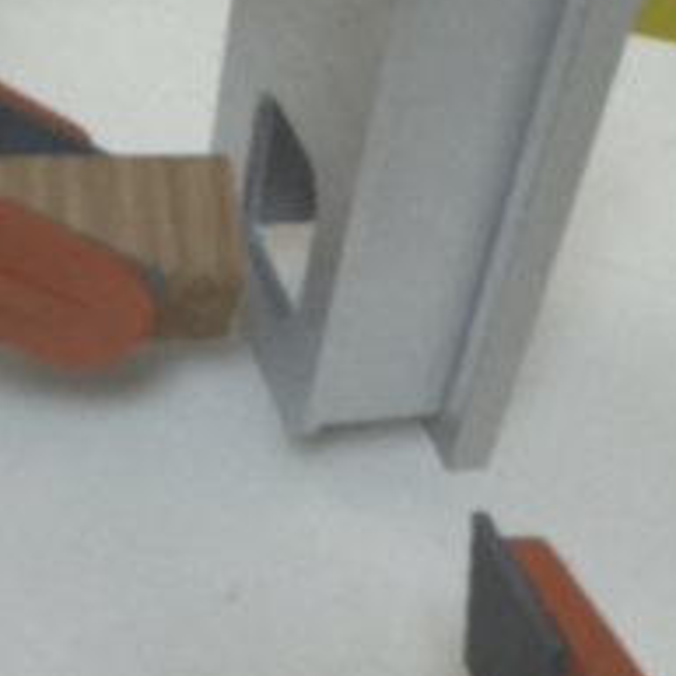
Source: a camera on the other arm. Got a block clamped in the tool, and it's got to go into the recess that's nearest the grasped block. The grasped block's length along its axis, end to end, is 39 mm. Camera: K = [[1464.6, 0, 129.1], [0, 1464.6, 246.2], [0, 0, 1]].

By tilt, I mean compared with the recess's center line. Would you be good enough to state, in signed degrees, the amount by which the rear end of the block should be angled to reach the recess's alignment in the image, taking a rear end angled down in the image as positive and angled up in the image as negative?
+3°
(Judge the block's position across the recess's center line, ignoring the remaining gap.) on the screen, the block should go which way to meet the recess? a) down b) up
b
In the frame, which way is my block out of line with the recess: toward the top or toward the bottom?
bottom
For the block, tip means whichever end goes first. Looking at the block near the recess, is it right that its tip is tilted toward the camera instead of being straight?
Yes
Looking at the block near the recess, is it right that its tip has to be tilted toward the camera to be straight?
No
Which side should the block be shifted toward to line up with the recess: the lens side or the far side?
the lens side
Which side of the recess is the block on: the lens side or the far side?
the far side
